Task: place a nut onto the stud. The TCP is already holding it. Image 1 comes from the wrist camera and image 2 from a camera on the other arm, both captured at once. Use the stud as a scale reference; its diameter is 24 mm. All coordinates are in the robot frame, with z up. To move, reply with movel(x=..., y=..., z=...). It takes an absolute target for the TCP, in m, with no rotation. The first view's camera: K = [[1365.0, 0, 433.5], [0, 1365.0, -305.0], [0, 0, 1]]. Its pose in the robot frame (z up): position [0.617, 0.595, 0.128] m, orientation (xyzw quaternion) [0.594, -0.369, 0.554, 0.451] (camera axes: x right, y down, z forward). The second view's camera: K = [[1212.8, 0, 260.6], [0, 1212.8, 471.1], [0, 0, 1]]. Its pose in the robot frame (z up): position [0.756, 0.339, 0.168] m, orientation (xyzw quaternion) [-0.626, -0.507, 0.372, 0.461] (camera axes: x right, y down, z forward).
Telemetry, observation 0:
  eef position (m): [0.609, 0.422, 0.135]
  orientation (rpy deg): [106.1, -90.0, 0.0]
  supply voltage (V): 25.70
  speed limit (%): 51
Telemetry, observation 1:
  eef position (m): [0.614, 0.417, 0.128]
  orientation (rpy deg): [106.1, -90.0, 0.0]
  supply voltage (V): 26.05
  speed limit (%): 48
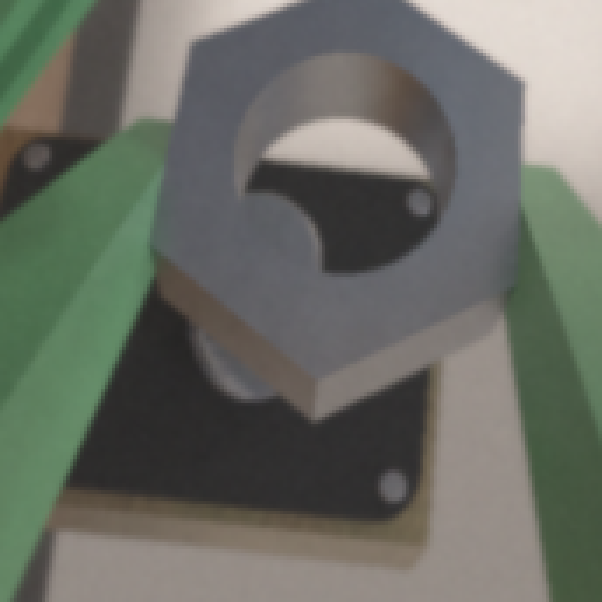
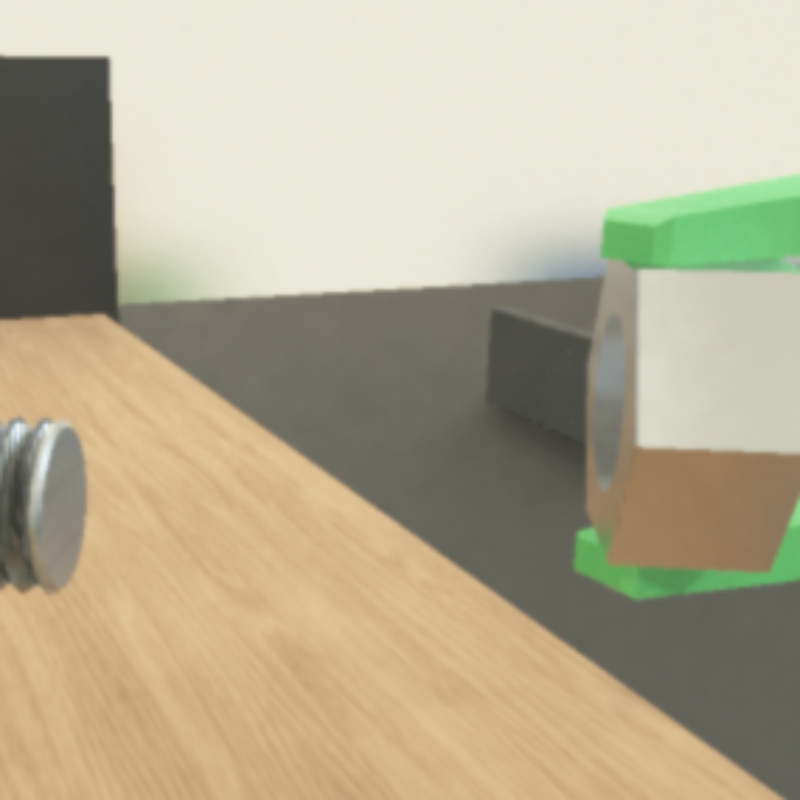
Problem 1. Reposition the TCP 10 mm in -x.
movel(x=0.604, y=0.417, z=0.128)
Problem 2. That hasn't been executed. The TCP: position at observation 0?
[0.609, 0.422, 0.135]
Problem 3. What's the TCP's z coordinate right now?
0.128 m
